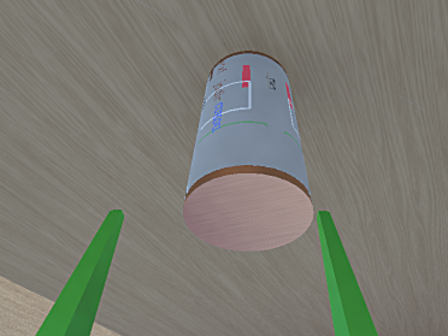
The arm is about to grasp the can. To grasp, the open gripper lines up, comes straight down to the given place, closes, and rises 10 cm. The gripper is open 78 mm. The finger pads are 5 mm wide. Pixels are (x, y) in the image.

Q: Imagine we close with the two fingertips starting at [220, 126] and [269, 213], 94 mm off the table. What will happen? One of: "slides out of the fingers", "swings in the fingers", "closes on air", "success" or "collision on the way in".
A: success
